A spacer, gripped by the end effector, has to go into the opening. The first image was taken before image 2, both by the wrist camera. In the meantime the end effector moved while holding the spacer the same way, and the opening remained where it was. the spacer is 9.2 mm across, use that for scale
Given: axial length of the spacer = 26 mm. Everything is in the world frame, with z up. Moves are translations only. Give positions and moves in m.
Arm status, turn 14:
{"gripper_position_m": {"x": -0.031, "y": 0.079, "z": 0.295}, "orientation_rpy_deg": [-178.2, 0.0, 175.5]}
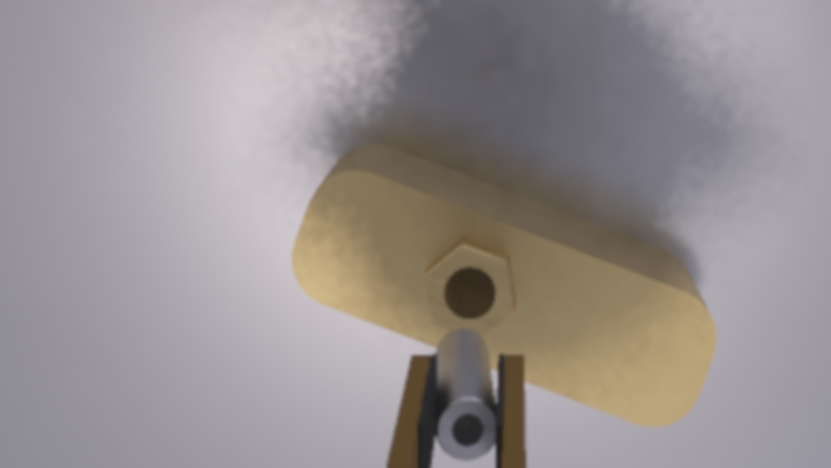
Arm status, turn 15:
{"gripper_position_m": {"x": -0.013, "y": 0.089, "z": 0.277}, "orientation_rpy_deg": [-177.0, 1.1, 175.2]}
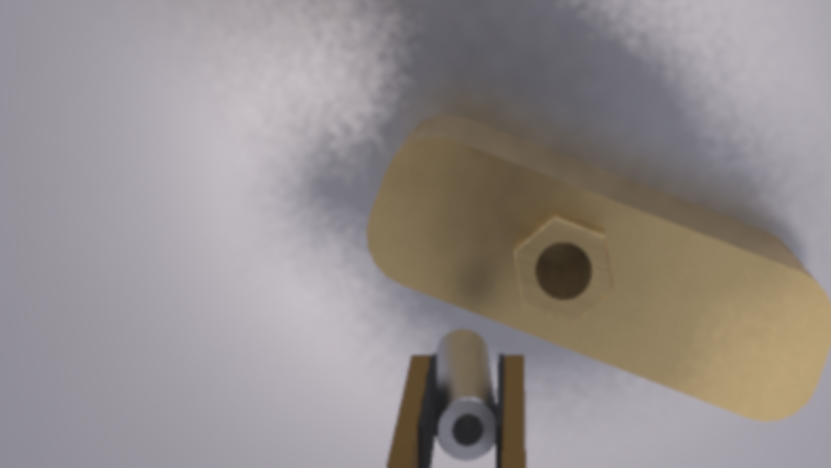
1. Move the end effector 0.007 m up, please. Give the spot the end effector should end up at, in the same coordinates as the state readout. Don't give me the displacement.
{"x": -0.013, "y": 0.089, "z": 0.284}
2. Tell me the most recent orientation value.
[-177.0, 1.1, 175.2]
